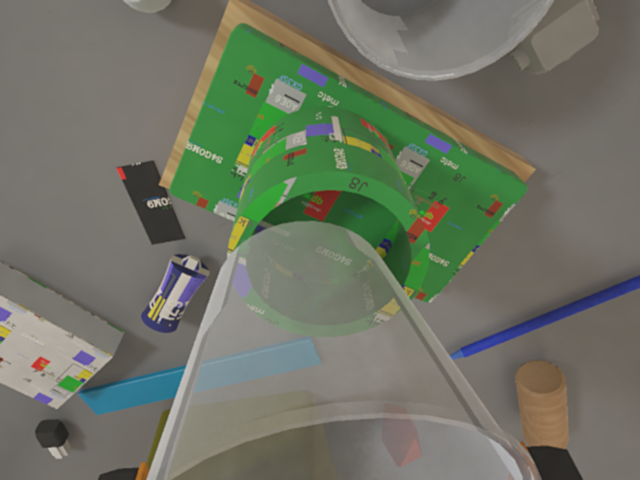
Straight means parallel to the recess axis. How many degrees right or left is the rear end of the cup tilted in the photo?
5° right.
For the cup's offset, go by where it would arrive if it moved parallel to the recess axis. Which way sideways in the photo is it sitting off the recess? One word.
left
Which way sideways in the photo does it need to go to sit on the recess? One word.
right
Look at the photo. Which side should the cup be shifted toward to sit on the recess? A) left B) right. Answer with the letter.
B
